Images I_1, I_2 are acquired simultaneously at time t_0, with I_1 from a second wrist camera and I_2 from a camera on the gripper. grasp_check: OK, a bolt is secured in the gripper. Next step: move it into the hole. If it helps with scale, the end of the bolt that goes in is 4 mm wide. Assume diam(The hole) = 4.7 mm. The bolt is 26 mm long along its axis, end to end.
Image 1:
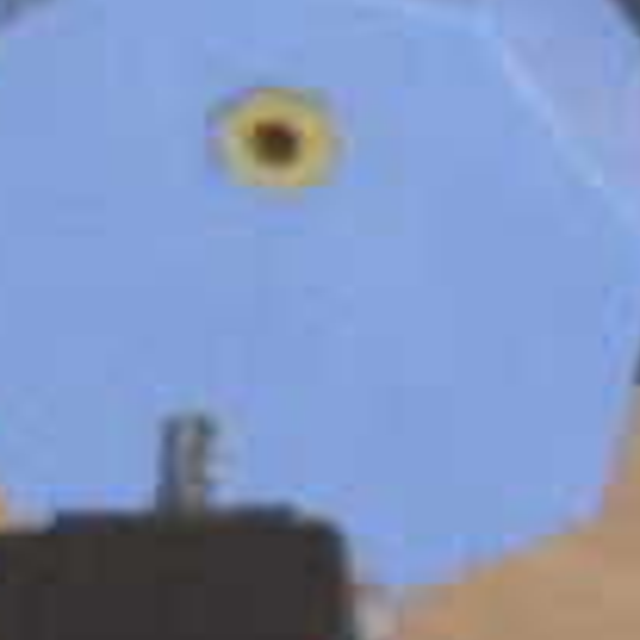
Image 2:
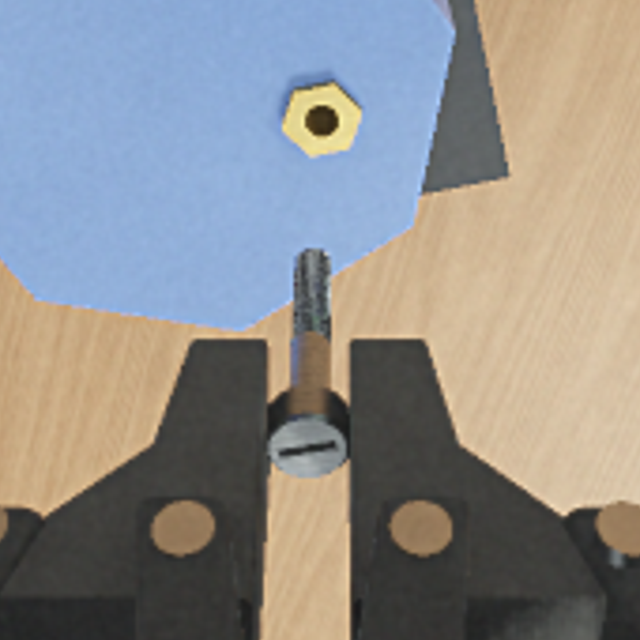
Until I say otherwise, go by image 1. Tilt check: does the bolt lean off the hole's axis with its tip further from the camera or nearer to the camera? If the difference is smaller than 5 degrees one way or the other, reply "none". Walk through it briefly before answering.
Tip at [190, 429]
10 mm back along its center line: [181, 533]
If it were straight, that would be at [163, 532]
The difference has a component of 2.9 px nearer to the camera
At about 11.34 px/mm, that's 2.9 / 11.34 = 0.3 mm
Its back end leans asin(0.3 / 10) = 2° that way, so its tip points further from the camera
=> none

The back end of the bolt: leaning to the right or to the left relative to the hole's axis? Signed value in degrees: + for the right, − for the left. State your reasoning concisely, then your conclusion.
Tip at [190, 429]
10 mm back along its center line: [181, 533]
If it were straight, that would be at [163, 532]
The difference has a component of 17.4 px to the right
At about 15.36 px/mm, that's 17.4 / 15.36 = 1.1 mm
Its back end leans asin(1.1 / 10) = 6° that way, so its tip points to the left
=> 6

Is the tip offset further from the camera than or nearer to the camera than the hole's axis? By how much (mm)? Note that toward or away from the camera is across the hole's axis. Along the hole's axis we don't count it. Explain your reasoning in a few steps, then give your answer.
Image 1: tip at [190, 429], hole at [274, 144]
Image 2: tip at [313, 261], hole at [321, 121]
Let g be the gap along the axis, d the offset away from image 1's camera, and s the offset to the right in image 1
s ≈ -0.7 mm
In image 1 it looks 20.7 mm out along the axis: 0.55 g + 0.83 d = 20.7
In image 2 it looks -0.6 mm across the axis (right is positive): -0.98 d - 0.22 s = -0.6
Solving: g = 36.5 mm, d = 0.8 mm
=> Further, 0.8 mm
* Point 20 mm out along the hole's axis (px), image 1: [238, 283]
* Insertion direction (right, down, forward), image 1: [0.16, -0.44, 0.88]
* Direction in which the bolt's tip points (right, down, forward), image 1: [0.05, -0.45, 0.89]
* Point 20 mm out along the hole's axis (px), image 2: [320, 194]
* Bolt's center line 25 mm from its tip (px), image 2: [307, 443]
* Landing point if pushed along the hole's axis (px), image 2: [317, 115]
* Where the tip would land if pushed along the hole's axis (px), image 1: [264, 149]
